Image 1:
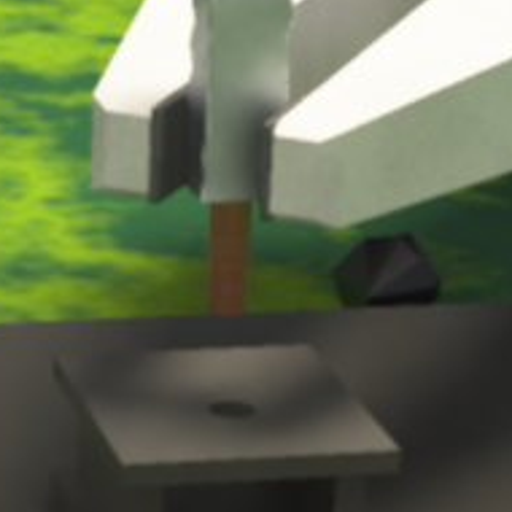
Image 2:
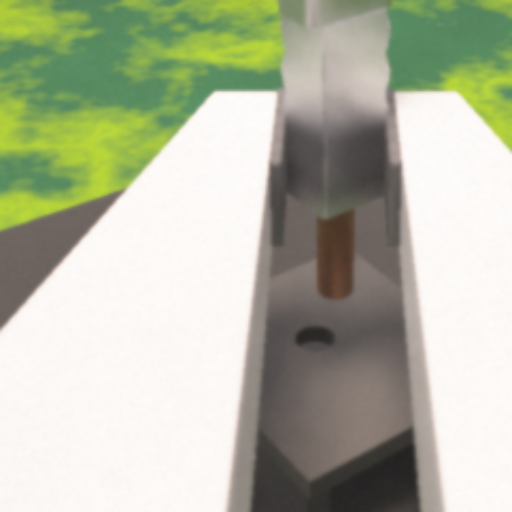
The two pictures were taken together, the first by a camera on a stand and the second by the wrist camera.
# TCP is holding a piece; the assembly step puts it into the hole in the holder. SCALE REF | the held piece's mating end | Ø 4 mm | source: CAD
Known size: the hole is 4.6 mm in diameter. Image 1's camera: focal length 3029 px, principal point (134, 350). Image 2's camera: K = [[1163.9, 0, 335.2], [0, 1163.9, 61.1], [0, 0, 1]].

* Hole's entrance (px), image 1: (232, 409)
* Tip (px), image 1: (226, 309)
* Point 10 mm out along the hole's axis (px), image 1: (237, 312)
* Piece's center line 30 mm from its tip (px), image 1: (241, 9)
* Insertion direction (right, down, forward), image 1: [-0.04, 0.94, 0.33]
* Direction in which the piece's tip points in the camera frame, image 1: [-0.04, 0.94, 0.33]
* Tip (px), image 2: (335, 289)
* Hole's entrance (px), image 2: (315, 338)
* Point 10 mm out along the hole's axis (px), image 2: (314, 264)
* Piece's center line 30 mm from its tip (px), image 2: (335, 33)
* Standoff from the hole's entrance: 9.0 mm
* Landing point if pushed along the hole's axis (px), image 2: (335, 356)
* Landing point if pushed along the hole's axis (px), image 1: (221, 395)
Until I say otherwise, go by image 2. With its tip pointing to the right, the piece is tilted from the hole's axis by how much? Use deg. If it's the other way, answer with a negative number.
0
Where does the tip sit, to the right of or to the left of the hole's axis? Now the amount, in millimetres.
Right, 2.3 mm
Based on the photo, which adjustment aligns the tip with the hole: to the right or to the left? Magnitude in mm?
Left, 2.3 mm
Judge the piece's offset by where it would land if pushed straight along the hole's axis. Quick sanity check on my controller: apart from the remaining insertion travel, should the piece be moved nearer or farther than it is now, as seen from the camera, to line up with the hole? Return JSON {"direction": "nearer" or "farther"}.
{"direction": "farther"}
